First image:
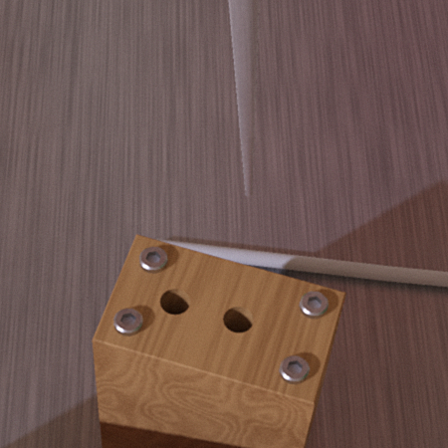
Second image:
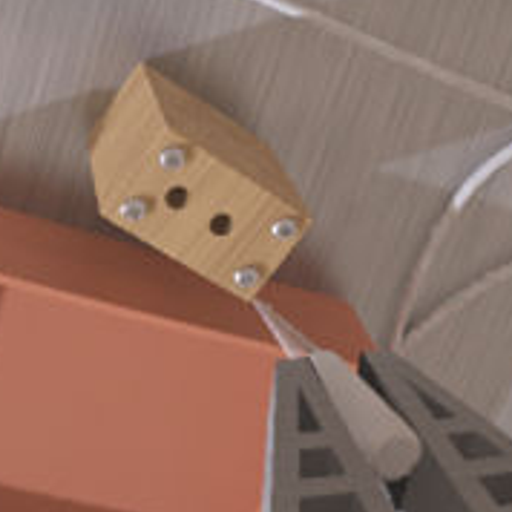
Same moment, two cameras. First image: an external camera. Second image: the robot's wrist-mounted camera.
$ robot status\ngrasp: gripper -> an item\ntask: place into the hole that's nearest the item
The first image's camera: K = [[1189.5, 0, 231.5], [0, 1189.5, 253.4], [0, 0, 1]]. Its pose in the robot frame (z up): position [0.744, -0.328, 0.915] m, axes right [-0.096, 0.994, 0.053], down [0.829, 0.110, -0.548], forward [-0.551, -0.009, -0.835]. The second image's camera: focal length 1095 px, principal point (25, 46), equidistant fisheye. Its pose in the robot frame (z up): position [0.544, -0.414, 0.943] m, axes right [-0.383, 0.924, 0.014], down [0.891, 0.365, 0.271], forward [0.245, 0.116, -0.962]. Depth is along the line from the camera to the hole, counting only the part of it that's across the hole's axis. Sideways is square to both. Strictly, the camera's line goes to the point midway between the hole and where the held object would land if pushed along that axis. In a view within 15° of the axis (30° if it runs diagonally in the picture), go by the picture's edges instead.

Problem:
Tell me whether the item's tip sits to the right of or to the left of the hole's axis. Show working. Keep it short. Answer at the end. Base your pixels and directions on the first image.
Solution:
Tip at (248, 194), hole at (238, 319)
Gap along the axis ≈ 39.7 mm
Pushed straight in, it lands at (235, 313)
Its miss has a component of 3.4 px to the left
Scale that way ≈ 5.08 px/mm
Offset = 3.4 / 5.08 = 0.7 mm
So: left
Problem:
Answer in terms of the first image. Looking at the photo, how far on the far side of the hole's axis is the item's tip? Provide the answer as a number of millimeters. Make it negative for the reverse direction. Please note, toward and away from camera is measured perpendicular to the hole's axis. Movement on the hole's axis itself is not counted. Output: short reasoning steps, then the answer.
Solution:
The first image: tip at (248, 194), hole at (238, 319)
The second image: tip at (256, 300), hole at (221, 224)
Let g be the gap along the axis, d the offset away from the first image's camera, and s the offset to the right in the first image
s ≈ -0.7 mm
In the first image it looks 21.2 mm out along the axis: 0.5 g + 0.86 d = 21.2
In the second image it looks 17.0 mm out along the axis: 0.46 g - 0.61 d + 0.65 s = 17.0
Solving: g = 39.9 mm, d = 1.5 mm
So: 1.5
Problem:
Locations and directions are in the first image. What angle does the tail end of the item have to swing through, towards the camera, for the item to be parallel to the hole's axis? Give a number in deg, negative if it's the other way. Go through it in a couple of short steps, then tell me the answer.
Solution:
Tip at (248, 194)
30 mm back along its center line: (245, 42)
If it were straight, that would be at (262, 75)
The difference has a component of 35.3 px further from the camera
At about 4.95 px/mm, that's 35.3 / 4.95 = 7.1 mm
Its tail end leans asin(7.1 / 30) = 14° that way, so its tip points nearer to the camera
So: 14
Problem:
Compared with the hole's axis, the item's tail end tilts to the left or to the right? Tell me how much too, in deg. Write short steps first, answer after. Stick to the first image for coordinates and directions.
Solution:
Tip at (248, 194)
30 mm back along its center line: (245, 42)
If it were straight, that would be at (262, 75)
The difference has a component of 20.8 px to the left
At about 6.66 px/mm, that's 20.8 / 6.66 = 3.1 mm
Its tail end leans asin(3.1 / 30) = 6° that way, so its tip points to the right
So: left, 6°
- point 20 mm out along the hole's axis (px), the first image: (244, 264)
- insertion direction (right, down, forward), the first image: [-0.05, 0.55, 0.83]
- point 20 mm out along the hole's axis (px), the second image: (237, 263)
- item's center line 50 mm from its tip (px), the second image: (322, 375)
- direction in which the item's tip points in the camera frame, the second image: [-0.01, -0.01, 1.00]
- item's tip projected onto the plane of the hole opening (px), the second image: (221, 219)
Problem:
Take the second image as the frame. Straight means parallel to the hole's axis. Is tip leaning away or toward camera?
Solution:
away
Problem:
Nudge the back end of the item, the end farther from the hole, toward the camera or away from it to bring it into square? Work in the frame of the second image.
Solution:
Away from it
